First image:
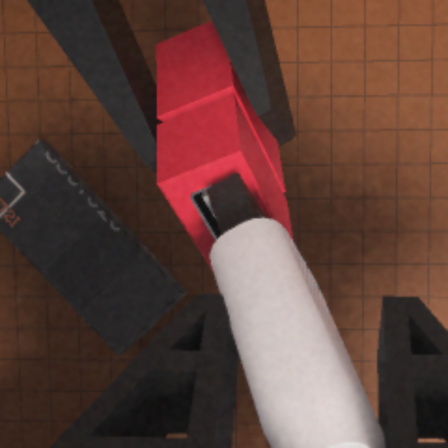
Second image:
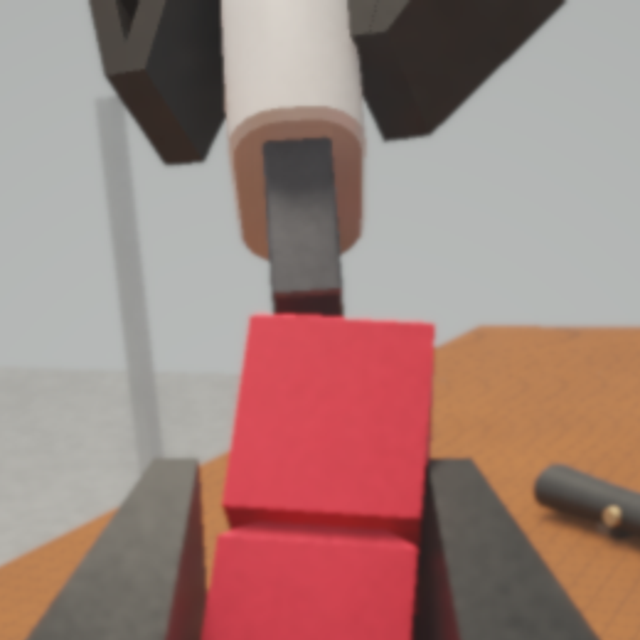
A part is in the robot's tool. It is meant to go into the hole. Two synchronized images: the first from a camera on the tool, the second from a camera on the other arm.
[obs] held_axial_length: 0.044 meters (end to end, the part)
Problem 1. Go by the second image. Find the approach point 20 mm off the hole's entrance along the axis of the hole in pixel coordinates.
(375, 156)
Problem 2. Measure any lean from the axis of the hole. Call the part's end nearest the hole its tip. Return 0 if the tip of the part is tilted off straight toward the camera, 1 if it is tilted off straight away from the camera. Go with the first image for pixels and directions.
1
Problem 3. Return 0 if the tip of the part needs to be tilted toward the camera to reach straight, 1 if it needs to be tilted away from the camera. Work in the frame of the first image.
0
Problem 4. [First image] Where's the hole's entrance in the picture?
(230, 224)
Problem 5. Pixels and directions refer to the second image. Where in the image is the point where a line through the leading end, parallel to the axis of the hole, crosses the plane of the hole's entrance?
(306, 375)
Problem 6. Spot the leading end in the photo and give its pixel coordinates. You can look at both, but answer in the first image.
(243, 215)
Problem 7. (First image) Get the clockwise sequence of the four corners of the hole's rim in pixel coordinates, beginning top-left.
(191, 195), (227, 181), (266, 251), (232, 263)
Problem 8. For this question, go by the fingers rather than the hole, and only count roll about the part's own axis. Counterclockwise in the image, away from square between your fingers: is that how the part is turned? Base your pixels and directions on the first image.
Yes
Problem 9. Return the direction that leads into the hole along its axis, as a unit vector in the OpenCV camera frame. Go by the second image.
[-0.11, 0.93, -0.36]
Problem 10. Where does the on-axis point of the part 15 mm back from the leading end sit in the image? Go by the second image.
(297, 162)
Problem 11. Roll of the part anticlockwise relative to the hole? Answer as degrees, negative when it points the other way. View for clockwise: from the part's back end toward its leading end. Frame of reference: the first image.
3
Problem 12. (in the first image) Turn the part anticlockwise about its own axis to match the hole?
No
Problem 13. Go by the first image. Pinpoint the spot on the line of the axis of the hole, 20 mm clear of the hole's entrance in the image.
(240, 337)
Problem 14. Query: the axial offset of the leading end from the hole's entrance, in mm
2.2
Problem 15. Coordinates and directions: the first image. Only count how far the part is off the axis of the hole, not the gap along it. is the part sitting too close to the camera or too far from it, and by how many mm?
too close to the camera, 3.0 mm
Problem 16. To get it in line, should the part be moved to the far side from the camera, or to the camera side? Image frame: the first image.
To the far side from the camera, 3.0 mm.
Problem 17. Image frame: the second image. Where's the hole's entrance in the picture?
(349, 396)
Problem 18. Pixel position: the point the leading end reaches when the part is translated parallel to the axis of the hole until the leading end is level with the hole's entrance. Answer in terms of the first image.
(242, 204)
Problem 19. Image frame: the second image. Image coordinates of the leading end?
(310, 347)
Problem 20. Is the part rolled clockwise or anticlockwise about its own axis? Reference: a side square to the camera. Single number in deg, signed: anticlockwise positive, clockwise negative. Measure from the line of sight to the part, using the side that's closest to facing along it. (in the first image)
9
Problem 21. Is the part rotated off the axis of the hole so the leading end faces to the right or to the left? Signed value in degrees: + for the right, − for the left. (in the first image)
-9
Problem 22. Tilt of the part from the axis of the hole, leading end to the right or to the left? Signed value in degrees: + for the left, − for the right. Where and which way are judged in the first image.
9
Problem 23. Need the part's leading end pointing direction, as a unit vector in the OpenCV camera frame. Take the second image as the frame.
[0.06, 0.93, -0.35]
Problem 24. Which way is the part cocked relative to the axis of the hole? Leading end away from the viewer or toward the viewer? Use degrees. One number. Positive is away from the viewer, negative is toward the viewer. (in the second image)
0
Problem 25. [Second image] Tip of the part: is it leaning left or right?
Right.
